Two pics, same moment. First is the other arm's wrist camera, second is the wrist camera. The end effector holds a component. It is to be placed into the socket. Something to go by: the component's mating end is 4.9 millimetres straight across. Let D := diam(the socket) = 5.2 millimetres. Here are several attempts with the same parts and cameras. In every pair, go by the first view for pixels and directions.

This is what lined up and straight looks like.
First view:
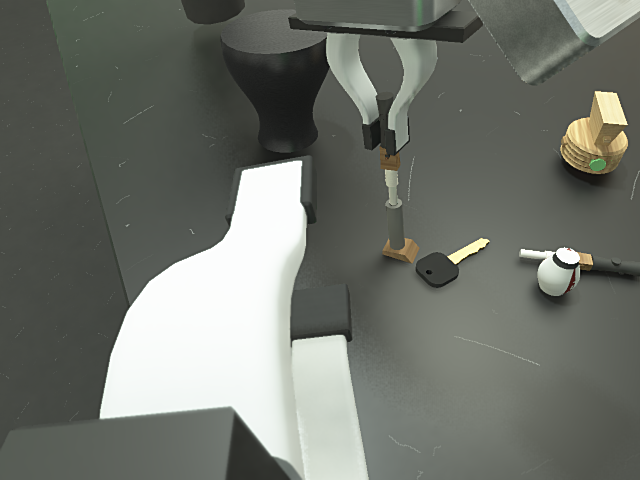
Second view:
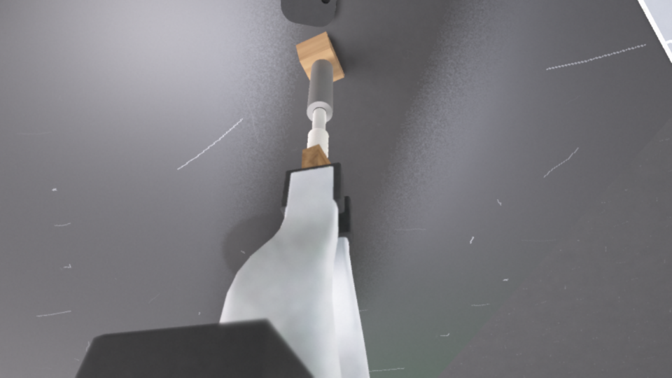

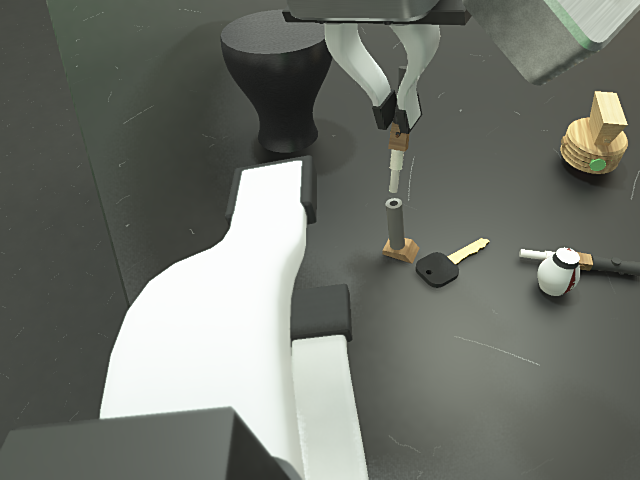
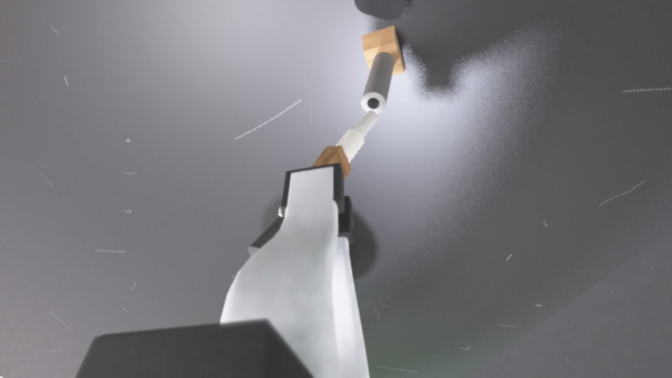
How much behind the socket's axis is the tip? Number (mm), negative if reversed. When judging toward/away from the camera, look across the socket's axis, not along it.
-1
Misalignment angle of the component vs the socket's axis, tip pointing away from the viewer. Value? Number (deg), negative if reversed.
-12.2
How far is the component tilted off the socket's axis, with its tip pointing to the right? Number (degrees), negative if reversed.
-10.4
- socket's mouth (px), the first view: (393, 203)
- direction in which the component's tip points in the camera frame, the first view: [-0.02, 0.86, 0.51]

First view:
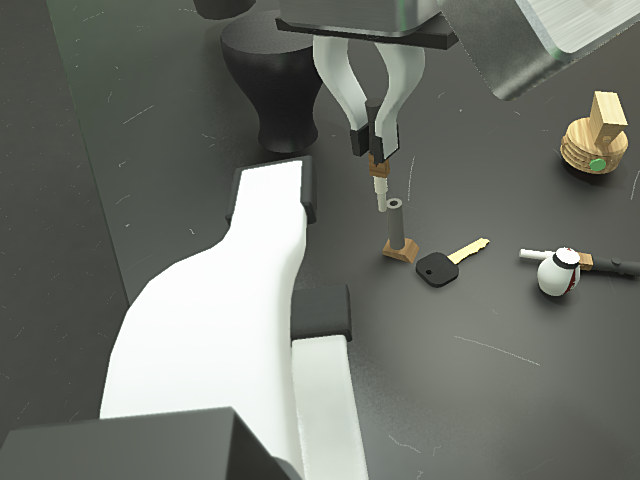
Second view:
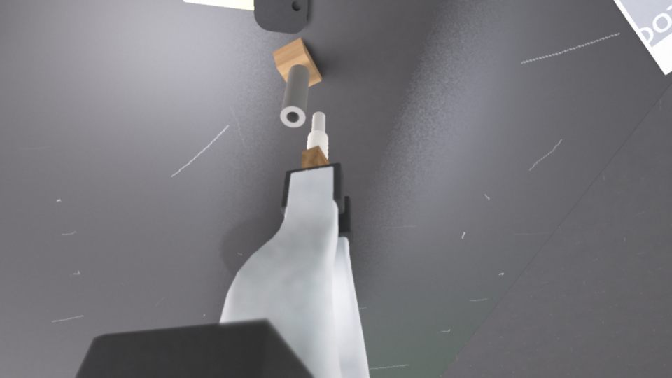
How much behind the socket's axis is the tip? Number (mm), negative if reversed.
-9
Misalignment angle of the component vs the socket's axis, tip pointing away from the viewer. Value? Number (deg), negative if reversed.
+2.1
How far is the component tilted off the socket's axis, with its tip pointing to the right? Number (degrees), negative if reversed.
-1.1
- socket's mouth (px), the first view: (393, 203)
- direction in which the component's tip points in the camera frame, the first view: [0.16, 0.71, 0.69]

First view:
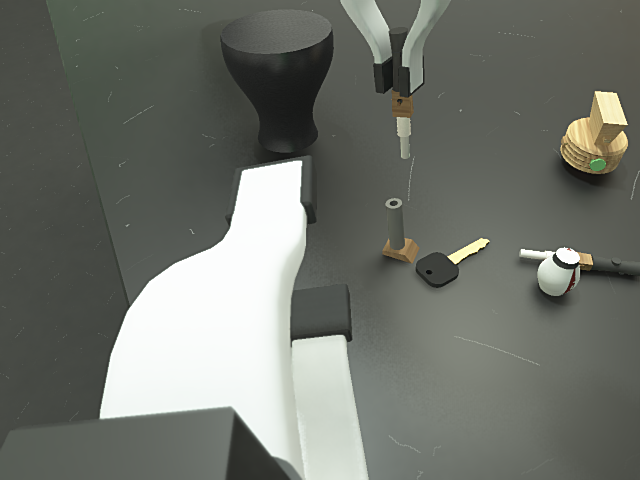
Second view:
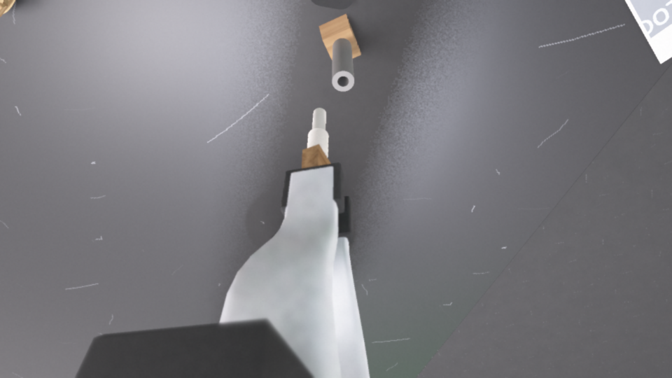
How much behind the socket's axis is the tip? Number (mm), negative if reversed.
+5
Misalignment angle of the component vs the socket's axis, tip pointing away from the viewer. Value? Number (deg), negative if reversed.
-0.2
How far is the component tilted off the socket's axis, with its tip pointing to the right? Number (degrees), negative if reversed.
-0.1
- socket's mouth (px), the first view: (393, 203)
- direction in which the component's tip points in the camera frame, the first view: [0.17, 0.73, 0.66]
